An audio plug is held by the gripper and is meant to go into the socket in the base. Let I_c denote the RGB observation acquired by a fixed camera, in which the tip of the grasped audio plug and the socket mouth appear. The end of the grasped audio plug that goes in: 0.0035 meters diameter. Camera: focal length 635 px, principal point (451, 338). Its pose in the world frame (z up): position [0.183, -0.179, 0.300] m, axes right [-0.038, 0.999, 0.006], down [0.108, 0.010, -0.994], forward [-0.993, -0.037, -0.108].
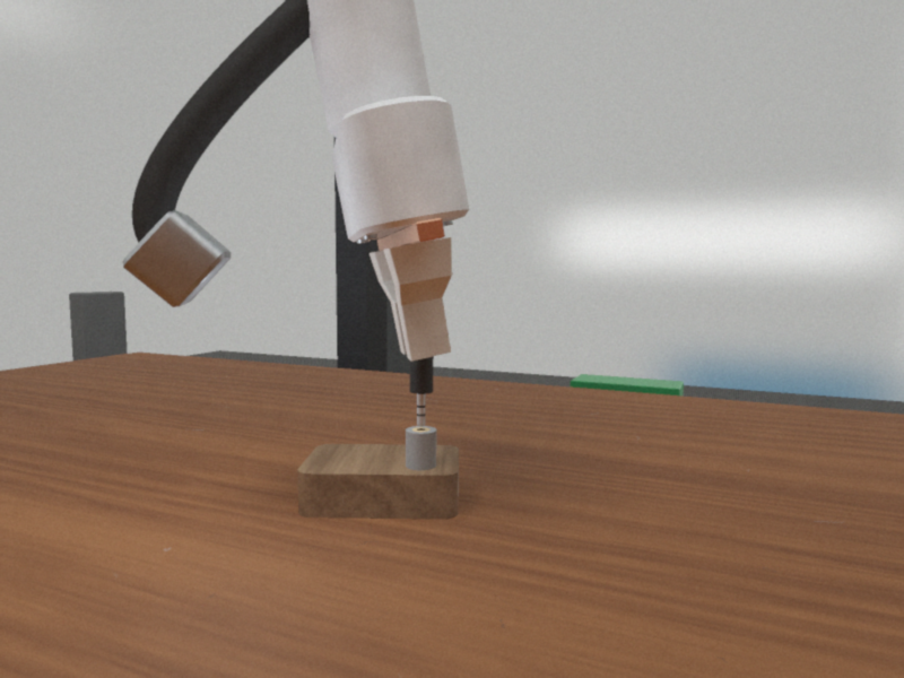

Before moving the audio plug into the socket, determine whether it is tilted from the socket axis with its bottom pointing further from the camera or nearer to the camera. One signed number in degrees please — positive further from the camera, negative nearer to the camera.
0
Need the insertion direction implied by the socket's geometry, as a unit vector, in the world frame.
[0.00, 0.00, -1.00]
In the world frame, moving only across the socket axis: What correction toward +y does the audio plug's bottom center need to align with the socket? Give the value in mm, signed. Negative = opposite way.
0.0
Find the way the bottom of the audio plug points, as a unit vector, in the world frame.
[-0.01, -0.01, -1.00]
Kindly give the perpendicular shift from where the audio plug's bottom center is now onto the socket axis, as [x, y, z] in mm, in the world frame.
[0.0, 0.0, 0.0]
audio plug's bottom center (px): (421, 425)
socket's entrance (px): (421, 429)
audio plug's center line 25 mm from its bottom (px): (421, 364)
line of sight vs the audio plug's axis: 76 deg
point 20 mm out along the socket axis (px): (421, 381)
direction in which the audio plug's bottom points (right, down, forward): [-0.01, 0.99, 0.12]
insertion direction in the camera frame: [-0.01, 0.99, 0.11]
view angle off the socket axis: 76 deg
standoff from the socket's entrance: 1.6 mm
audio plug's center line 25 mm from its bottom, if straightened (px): (421, 364)
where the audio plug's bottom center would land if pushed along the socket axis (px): (421, 429)
